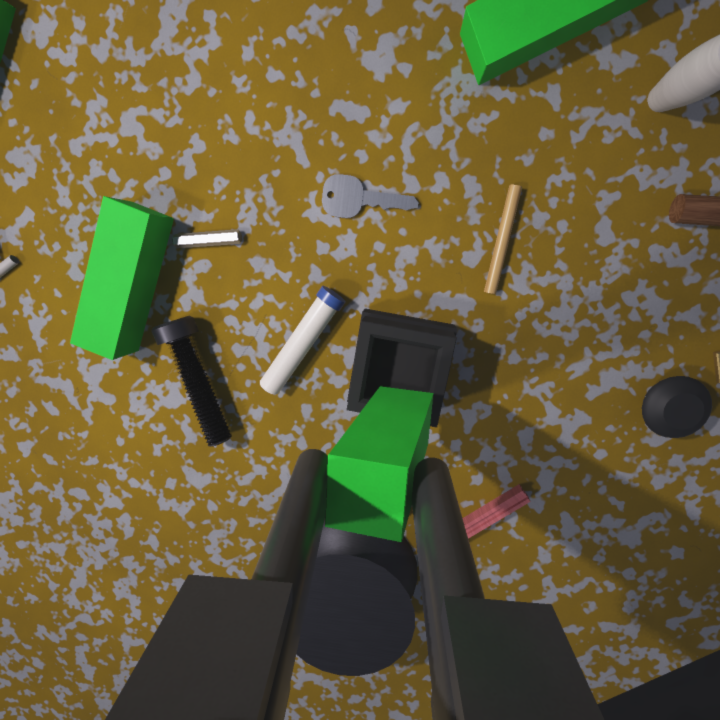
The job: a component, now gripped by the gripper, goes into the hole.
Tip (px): [404, 414]

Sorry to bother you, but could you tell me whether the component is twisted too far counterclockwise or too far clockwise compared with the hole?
Counterclockwise

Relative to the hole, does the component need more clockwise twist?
Yes.
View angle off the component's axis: 21°

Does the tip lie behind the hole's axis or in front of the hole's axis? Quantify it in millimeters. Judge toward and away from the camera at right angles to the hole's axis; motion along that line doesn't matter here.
18 mm behind

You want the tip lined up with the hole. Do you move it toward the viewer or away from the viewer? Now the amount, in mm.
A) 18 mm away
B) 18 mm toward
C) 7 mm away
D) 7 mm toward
B

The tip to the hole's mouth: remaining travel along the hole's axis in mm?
Unclear when looking along the axis: probably 0 to 20 mm. A side view would settle it.
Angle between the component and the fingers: 11°
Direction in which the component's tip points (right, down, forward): [0.24, -0.21, 0.95]
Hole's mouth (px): [399, 375]
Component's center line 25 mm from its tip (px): [396, 432]

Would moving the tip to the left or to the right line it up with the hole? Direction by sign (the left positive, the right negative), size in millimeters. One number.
3

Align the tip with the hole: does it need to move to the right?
No

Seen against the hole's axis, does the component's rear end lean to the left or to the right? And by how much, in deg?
8° left

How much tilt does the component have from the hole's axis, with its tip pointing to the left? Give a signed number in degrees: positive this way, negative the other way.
-8
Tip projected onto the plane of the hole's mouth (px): [404, 407]
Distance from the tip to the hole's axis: 18 mm
